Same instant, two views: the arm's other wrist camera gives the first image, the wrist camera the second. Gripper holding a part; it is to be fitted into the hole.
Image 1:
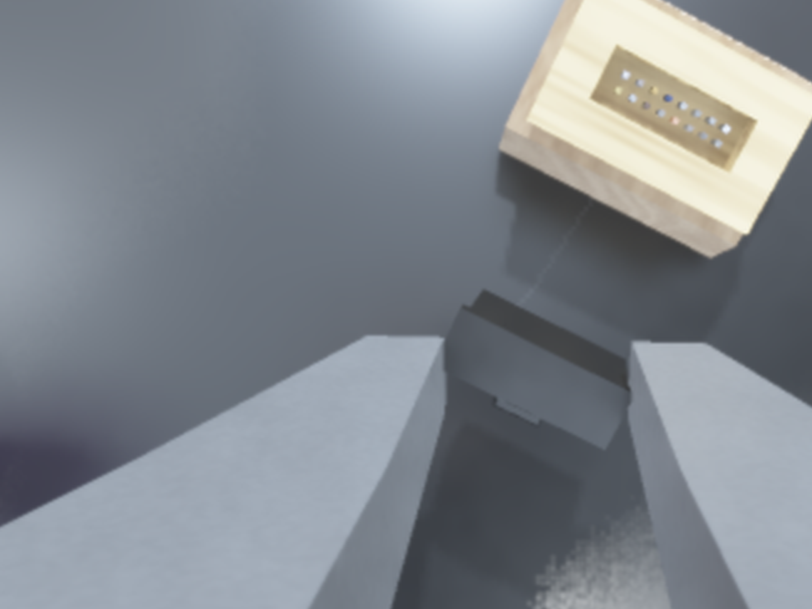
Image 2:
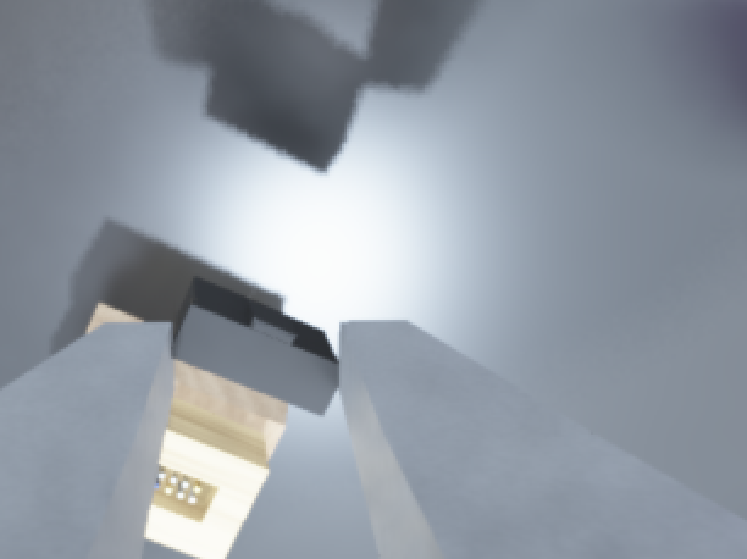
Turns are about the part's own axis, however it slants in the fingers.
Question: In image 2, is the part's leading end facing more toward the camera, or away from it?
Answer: Away

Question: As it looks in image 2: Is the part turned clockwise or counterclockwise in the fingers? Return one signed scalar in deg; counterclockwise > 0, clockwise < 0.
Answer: -24.9

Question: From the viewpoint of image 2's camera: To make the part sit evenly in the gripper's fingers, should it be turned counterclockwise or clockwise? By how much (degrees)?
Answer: Counterclockwise, 24.9 degrees
